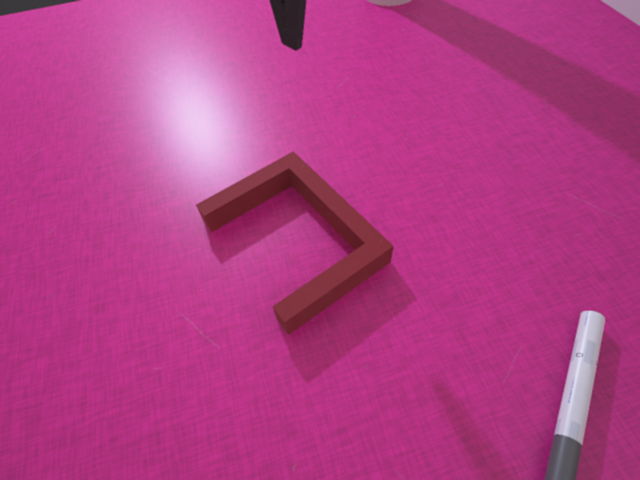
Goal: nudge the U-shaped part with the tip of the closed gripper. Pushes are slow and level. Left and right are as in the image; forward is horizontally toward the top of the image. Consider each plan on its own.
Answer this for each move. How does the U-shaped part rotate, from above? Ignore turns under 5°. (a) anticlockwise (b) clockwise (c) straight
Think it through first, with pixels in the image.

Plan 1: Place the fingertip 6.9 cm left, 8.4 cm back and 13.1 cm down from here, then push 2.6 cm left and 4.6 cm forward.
Center of mass: (305, 224)
Path: (228, 238) to (208, 200)
Looking along the push, its line passes 6.8 cm left of the center of mass.
Pushing on the left turns it clockwise.
Answer: b

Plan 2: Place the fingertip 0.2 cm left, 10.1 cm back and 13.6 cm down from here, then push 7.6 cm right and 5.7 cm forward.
Center of mass: (305, 224)
Path: (301, 254) to (381, 201)
Looking along the push, its line passes 2.2 cm right of the center of mass.
Pushing on the right turns it counterclockwise.
Answer: a
